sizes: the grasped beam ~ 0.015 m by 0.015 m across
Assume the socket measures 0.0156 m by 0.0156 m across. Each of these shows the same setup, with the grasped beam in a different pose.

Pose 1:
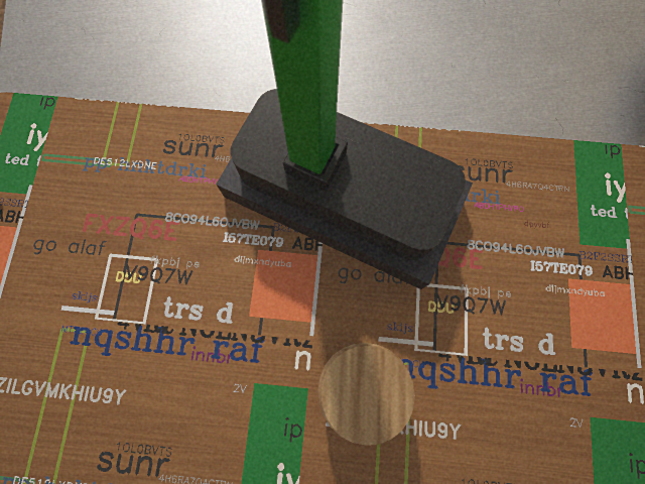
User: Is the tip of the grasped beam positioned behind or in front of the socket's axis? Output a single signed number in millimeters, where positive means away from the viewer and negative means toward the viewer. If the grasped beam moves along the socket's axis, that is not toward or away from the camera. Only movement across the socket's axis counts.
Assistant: -1.8

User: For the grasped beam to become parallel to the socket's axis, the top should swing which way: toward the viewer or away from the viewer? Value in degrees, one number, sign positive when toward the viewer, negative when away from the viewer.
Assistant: 0
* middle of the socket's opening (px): (315, 152)
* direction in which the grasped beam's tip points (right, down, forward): [0.00, 0.25, 0.97]

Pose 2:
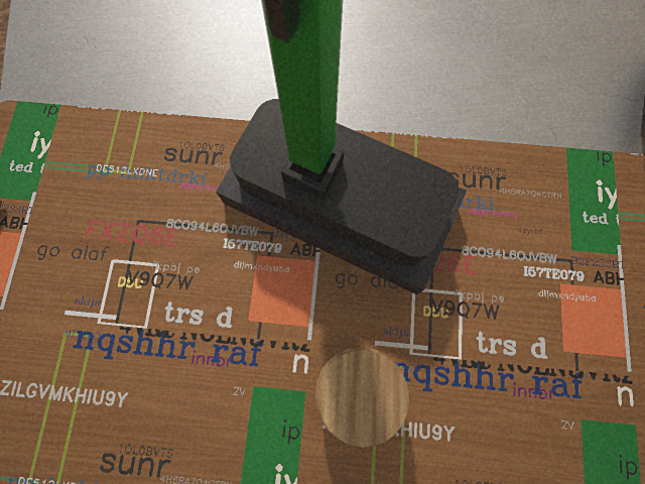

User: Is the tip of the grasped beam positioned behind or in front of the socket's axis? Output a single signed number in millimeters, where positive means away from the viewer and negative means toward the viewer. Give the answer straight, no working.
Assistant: 0.0

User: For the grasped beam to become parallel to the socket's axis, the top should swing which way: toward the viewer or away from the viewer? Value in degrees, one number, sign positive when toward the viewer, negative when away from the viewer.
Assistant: 0
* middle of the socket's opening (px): (312, 161)
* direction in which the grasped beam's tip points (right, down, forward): [0.00, 0.25, 0.97]

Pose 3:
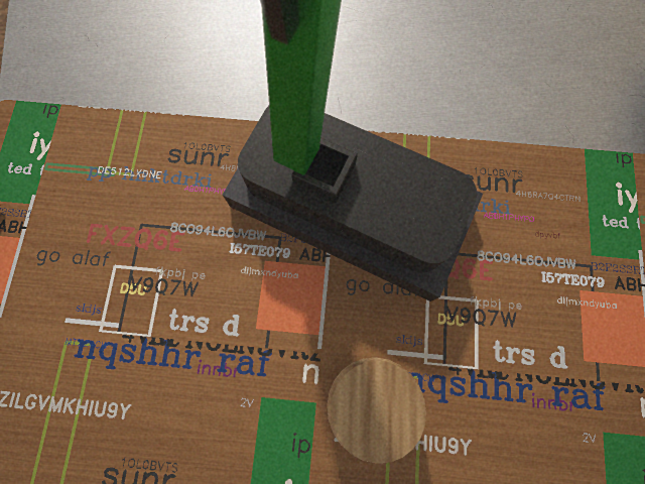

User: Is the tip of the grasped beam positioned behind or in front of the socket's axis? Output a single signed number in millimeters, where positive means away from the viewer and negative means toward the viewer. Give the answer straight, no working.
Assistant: 4.8
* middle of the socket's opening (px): (324, 163)
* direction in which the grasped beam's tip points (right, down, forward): [-0.08, 0.25, 0.97]

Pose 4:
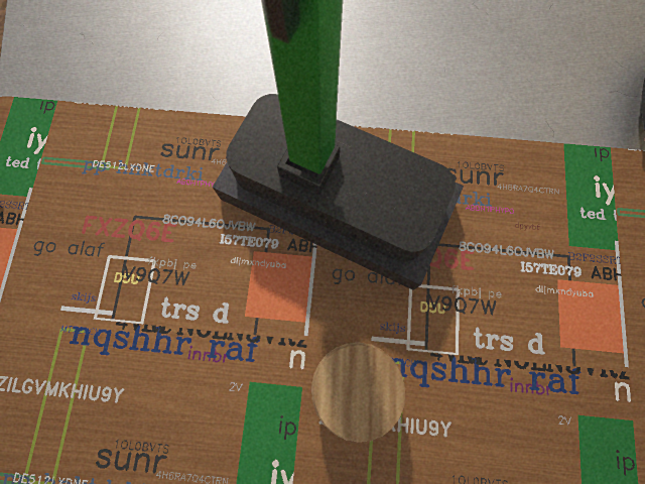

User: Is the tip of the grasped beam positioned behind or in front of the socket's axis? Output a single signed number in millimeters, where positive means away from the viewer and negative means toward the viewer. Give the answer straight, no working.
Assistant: -2.3

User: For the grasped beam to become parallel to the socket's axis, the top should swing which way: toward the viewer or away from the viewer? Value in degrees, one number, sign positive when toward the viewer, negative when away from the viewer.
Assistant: 0
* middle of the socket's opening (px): (308, 156)
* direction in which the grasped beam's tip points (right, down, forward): [0.00, 0.25, 0.97]

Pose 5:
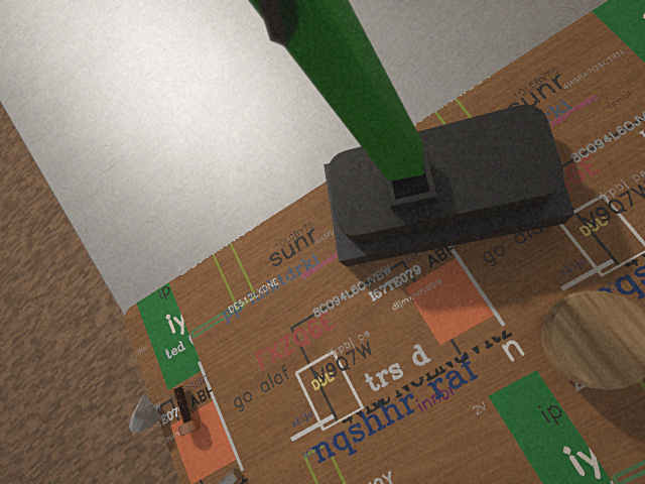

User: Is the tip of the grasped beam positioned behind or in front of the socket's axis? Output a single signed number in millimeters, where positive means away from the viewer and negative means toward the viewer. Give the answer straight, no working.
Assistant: -2.0

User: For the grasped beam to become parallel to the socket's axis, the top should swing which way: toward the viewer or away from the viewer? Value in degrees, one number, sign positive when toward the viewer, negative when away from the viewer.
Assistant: 9
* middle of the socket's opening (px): (409, 179)
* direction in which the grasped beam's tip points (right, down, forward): [0.47, 0.32, 0.83]

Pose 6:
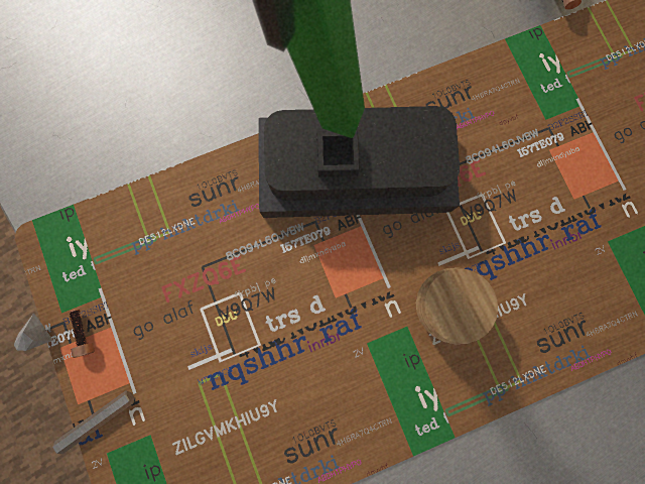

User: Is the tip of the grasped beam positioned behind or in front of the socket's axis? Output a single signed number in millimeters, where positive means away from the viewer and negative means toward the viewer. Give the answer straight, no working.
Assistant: 1.6

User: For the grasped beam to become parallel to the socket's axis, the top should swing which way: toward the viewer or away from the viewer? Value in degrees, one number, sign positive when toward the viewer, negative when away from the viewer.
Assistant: -5
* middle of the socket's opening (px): (338, 150)
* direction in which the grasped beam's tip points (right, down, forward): [0.15, 0.08, 0.98]

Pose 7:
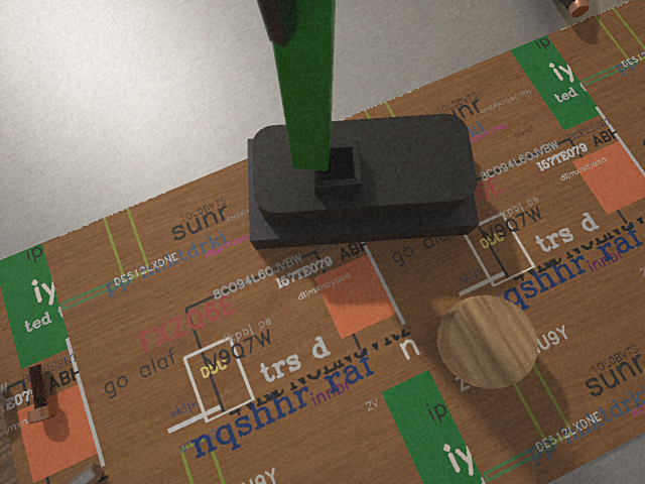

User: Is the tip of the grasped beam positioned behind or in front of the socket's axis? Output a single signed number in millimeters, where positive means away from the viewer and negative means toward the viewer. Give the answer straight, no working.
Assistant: 0.0

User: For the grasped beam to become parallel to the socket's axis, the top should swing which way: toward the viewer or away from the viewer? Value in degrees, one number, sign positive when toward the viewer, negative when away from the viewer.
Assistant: -1
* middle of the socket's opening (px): (336, 163)
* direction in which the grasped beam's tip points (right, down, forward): [0.00, 0.25, 0.97]

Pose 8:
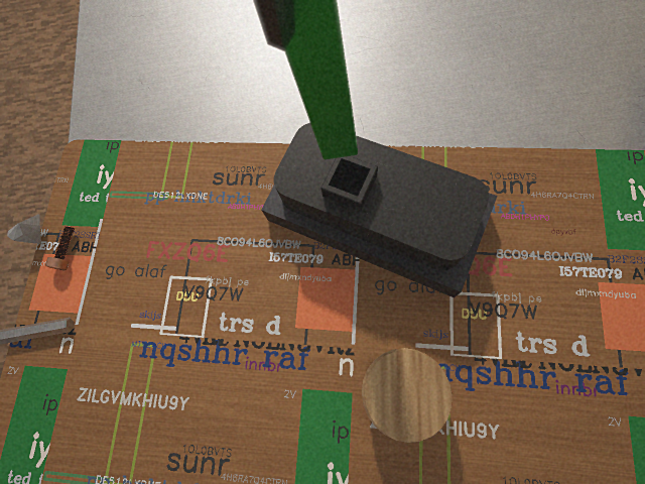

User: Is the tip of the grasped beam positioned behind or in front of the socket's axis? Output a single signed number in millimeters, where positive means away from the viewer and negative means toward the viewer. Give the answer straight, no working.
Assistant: 4.0

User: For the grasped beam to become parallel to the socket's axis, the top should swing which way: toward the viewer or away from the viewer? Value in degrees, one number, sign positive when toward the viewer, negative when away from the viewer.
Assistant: -5
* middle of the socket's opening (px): (349, 176)
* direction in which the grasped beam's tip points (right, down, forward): [0.14, 0.19, 0.97]
